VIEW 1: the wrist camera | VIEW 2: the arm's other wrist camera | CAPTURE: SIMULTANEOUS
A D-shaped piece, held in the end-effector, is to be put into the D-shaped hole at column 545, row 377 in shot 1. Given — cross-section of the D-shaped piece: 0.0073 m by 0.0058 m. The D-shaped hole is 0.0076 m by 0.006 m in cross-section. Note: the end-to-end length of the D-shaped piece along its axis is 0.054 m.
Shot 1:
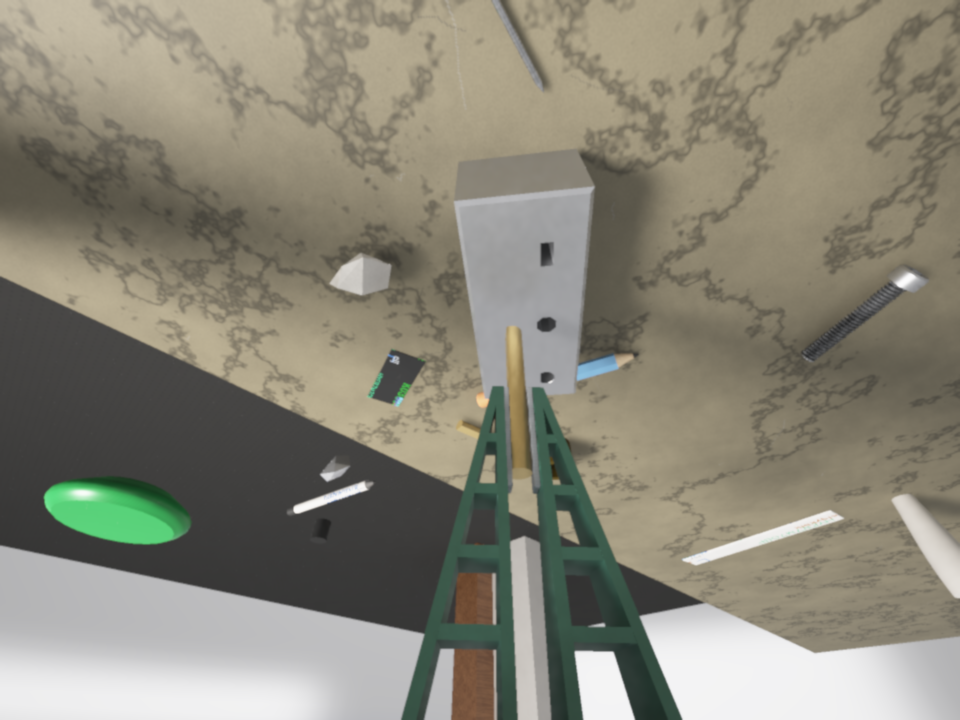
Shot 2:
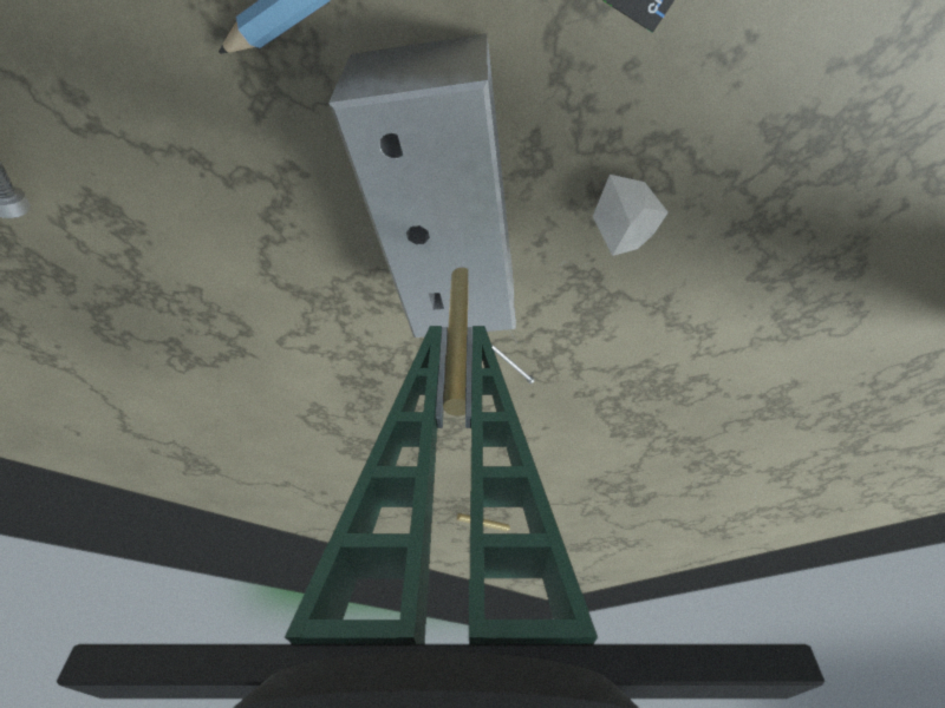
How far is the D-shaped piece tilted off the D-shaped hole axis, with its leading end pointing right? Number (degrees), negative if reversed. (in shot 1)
1.2
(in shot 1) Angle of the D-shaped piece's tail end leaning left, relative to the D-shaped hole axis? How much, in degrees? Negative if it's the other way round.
1.2
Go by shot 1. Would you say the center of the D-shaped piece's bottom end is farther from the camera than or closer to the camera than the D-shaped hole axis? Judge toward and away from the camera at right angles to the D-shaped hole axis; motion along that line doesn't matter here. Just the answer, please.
Closer
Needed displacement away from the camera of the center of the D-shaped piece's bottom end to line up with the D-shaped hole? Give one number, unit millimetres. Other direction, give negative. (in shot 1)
41.0
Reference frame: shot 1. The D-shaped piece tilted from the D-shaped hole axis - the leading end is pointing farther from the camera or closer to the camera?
Closer
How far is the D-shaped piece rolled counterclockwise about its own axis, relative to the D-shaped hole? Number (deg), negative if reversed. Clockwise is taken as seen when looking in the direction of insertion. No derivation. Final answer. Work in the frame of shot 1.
-7.7
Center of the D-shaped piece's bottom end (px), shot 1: (511, 332)
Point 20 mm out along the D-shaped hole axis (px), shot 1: (551, 413)
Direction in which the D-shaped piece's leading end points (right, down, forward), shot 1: [0.01, -0.76, 0.65]
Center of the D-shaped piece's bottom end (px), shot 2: (462, 276)
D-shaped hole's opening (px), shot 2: (392, 146)
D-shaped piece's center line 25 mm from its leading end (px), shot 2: (460, 328)
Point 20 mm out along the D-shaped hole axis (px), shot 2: (384, 184)
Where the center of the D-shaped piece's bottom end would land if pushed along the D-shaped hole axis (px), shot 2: (463, 251)
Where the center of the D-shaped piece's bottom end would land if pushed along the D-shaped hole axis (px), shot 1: (509, 310)
